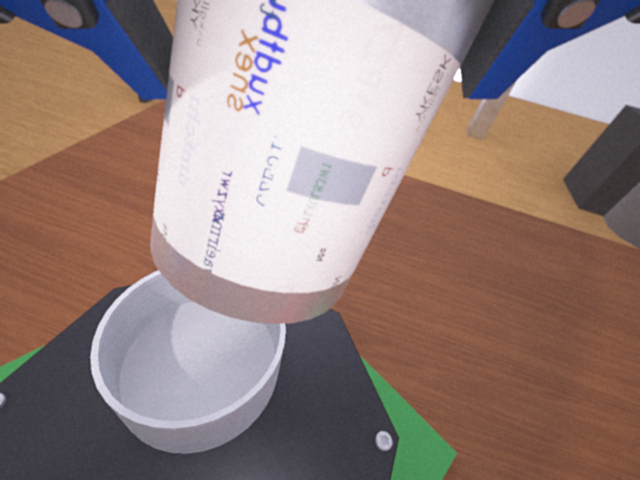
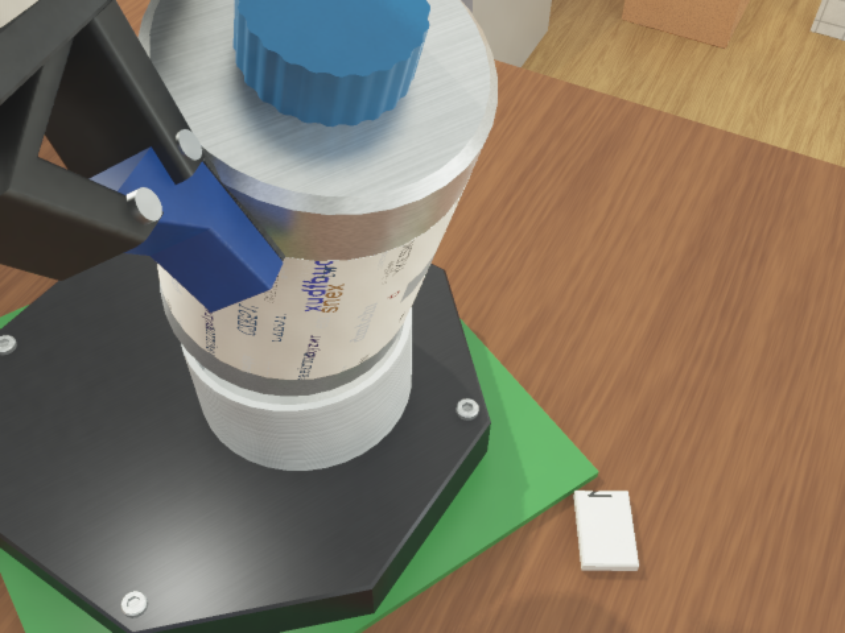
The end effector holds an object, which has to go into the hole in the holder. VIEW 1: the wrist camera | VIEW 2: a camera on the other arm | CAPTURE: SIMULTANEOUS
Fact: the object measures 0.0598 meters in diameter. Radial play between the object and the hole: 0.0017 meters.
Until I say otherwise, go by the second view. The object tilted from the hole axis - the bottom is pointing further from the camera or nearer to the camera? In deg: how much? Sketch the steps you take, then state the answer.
If it were straight, the object would be seen about 41° from end-on
It's seen about 27° from end-on
Its rear end leans 41 - 27 = 14° nearer to the camera, so its bottom points further from the camera
Answer: Further, 14 degrees

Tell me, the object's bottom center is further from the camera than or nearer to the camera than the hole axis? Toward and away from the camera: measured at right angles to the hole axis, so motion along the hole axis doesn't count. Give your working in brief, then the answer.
The second view: bottom at (287, 284), hole at (296, 313)
The first view: bottom at (255, 255), hole at (196, 328)
Let g be the gap along the axis, d the offset away from the second view's camera, and s the offset to the right in the second view
s ≈ -1.1 mm
In the second view it looks 7.3 mm out along the axis: 0.63 g + 0.77 d = 7.3
In the first view it looks 20.9 mm across the axis (right is positive): -1.0 d + 0.03 s = 20.9
Solving: g = 37.2 mm, d = -20.9 mm
Answer: Nearer

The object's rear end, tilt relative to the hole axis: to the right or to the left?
Right
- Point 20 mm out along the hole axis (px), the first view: (190, 297)
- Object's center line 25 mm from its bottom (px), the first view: (277, 186)
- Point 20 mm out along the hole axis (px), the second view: (289, 267)
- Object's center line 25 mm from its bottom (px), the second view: (296, 233)
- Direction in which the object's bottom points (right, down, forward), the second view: [-0.21, 0.42, 0.88]
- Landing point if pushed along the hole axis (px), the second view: (301, 371)
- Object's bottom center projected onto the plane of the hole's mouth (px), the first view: (252, 317)

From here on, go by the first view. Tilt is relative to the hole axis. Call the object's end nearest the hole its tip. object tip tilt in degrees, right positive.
-14

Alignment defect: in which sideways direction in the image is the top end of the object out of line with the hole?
Right

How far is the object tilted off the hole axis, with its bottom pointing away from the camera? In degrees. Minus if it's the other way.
-11

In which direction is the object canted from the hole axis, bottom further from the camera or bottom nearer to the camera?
Nearer
